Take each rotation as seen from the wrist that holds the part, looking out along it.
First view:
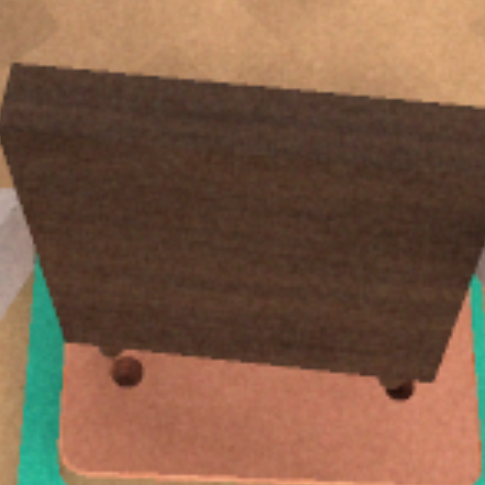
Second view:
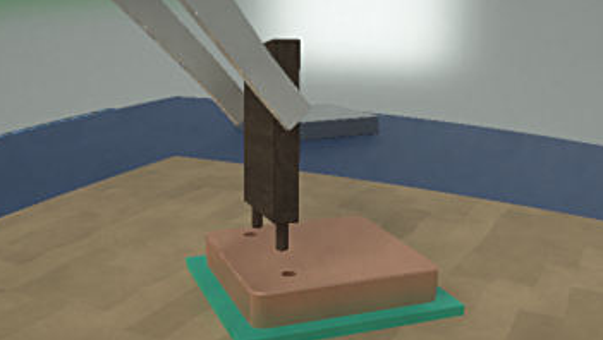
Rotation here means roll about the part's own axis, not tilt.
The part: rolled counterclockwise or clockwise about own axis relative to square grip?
clockwise
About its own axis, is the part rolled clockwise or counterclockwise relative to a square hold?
clockwise
